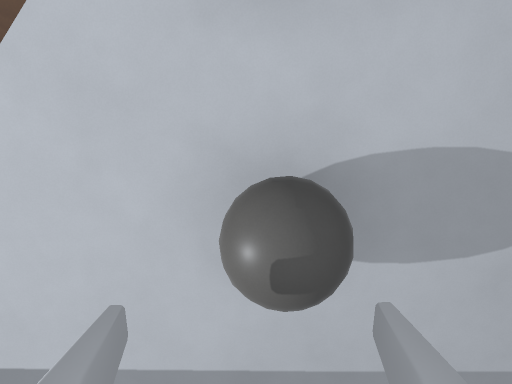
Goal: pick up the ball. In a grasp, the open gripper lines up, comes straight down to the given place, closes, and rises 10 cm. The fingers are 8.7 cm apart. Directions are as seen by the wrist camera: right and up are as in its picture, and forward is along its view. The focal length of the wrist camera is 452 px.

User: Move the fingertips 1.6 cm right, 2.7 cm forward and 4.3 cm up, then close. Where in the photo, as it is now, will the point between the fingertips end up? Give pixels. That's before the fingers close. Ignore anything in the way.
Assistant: (291, 196)

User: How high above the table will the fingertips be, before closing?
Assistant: 4.2 cm

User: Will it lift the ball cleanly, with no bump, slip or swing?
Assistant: No.
